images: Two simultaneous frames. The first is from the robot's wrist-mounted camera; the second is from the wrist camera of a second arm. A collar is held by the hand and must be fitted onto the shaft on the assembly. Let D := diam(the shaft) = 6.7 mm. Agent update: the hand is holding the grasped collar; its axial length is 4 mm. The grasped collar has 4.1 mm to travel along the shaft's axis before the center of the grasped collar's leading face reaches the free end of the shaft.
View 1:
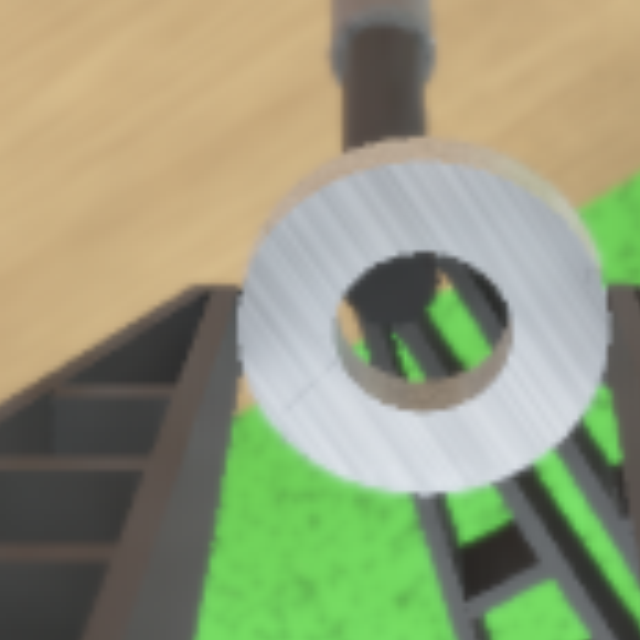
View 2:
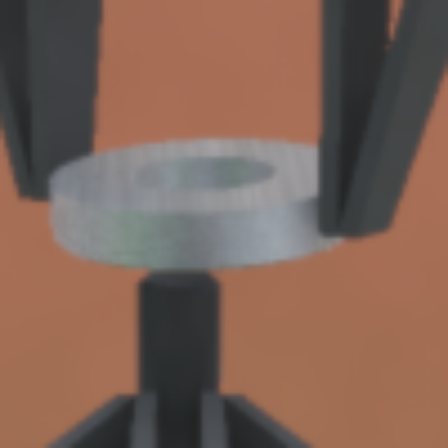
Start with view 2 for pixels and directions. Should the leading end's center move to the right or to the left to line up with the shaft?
Left

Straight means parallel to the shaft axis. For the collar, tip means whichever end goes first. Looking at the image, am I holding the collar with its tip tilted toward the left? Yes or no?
No

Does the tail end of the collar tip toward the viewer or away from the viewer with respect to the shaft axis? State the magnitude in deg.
0°
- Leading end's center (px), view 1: (423, 304)
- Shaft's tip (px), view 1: (390, 285)
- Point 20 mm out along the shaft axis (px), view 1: (394, 417)
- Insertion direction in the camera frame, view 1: [-0.02, -0.43, 0.90]
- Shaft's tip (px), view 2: (179, 276)
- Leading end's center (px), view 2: (205, 229)
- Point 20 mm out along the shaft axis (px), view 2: (179, 21)
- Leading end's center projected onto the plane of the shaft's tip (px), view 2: (204, 279)
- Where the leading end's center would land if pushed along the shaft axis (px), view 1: (422, 279)
